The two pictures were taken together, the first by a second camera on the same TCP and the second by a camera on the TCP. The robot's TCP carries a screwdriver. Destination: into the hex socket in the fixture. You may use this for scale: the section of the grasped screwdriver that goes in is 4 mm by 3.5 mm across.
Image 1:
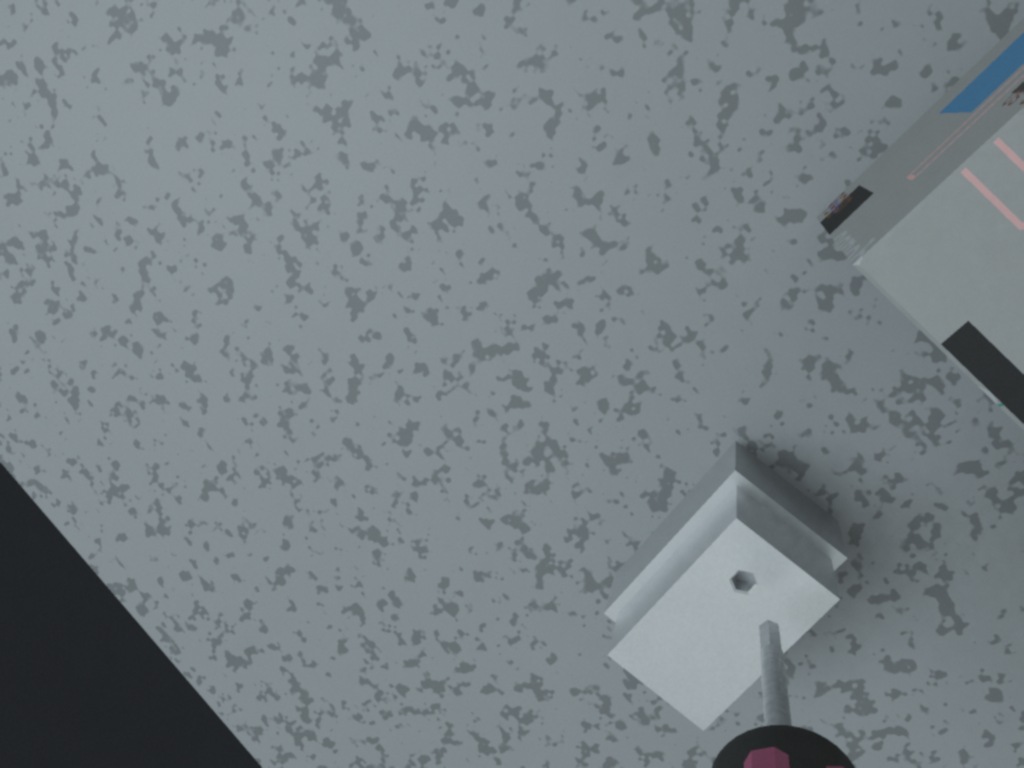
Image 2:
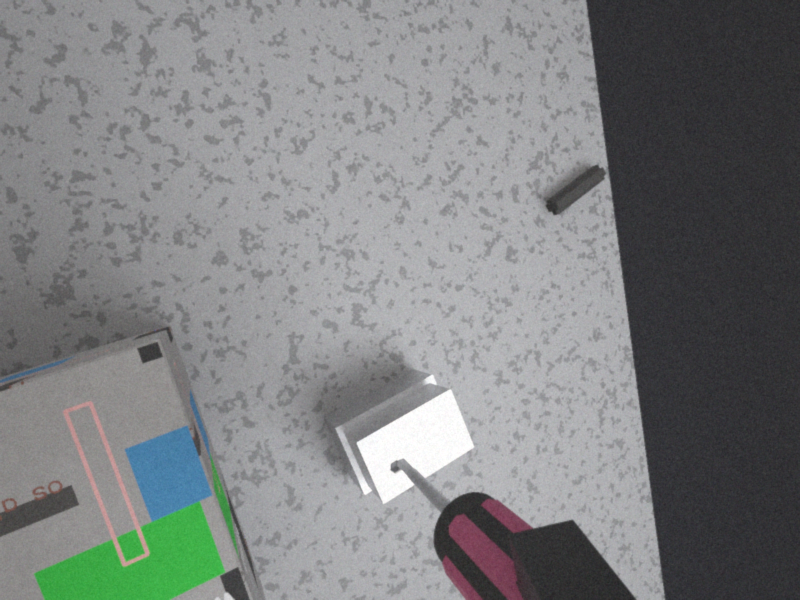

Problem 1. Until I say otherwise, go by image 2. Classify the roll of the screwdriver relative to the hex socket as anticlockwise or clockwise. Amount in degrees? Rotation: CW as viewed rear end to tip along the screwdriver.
12° clockwise
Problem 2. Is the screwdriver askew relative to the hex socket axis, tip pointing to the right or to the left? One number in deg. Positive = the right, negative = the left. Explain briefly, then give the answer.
Tip at (401, 463)
50 mm back along its center line: (470, 532)
If it were straight, that would be at (477, 521)
The difference has a component of 6.3 px to the left
At about 3.52 px/mm, that's 6.3 / 3.52 = 1.8 mm
Its rear end leans asin(1.8 / 50) = 2° that way, so its tip points to the right
=> 2
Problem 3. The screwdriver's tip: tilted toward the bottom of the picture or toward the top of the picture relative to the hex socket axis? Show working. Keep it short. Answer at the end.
Tip at (401, 463)
50 mm back along its center line: (470, 532)
If it were straight, that would be at (477, 521)
The difference has a component of 9.2 px toward the bottom of the picture
At about 3.96 px/mm, that's 9.2 / 3.96 = 2.3 mm
Its rear end leans asin(2.3 / 50) = 3° that way, so its tip points toward the top of the picture
=> Up
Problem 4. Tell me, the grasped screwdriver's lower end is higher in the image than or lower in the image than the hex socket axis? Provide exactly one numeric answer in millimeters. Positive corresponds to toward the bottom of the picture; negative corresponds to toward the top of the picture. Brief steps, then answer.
Tip at (401, 463), hex socket at (396, 466)
Gap along the axis ≈ 11.6 mm
Pushed straight in, it lands at (389, 453)
Its miss has a component of 14.1 px toward the top of the picture
Scale that way ≈ 2.74 px/mm
Offset = 14.1 / 2.74 = 5.1 mm
=> -5.1
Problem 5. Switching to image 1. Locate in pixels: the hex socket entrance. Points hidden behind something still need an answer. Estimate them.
(743, 582)
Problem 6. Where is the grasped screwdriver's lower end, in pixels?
(769, 629)
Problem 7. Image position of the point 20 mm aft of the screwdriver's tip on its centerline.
(774, 683)
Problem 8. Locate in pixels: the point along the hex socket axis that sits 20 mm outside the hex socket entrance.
(743, 633)
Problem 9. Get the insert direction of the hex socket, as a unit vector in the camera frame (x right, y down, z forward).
[0.22, -0.26, 0.94]
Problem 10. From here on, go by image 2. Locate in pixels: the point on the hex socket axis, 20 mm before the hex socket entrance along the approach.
(418, 485)
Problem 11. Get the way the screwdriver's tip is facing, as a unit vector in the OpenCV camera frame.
[-0.34, -0.05, 0.94]
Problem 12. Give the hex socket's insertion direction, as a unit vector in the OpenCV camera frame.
[-0.38, 0.00, 0.93]
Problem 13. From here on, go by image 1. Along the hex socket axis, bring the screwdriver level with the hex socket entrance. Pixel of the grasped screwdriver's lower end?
(767, 599)
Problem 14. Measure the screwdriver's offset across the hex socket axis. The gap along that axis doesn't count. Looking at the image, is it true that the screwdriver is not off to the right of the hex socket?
No
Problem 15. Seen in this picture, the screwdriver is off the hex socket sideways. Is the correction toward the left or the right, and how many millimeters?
Toward the left, 4.5 mm
